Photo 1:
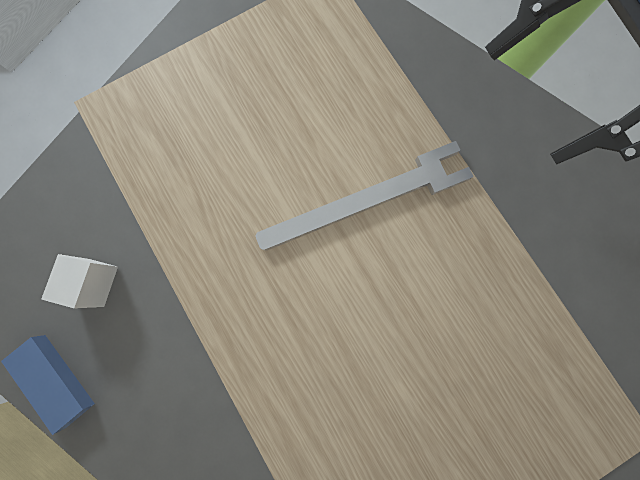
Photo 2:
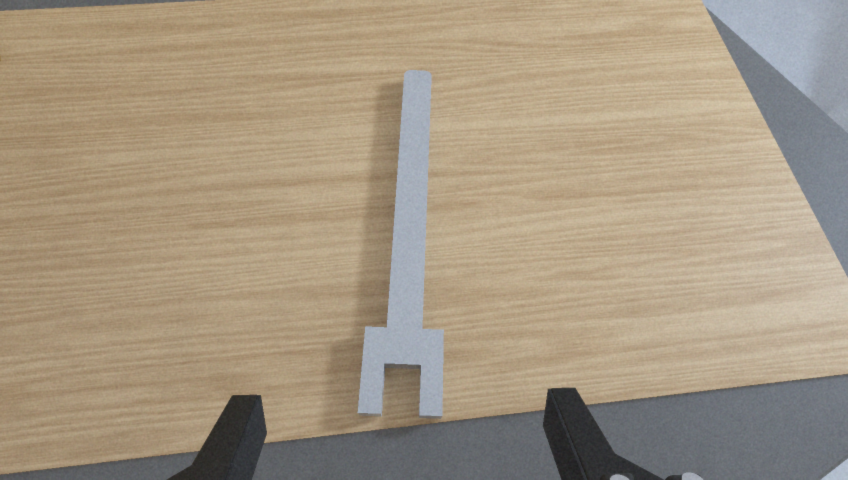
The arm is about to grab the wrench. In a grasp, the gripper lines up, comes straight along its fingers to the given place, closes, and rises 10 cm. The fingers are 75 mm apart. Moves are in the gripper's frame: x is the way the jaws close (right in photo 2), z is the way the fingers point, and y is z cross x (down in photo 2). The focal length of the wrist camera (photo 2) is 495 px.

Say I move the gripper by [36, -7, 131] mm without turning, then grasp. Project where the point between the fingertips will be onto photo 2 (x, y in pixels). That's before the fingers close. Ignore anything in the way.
[474, 212]

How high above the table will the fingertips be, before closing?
10 mm

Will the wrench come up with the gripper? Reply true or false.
false

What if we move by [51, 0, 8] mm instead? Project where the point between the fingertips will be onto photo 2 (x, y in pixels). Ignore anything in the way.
[584, 386]
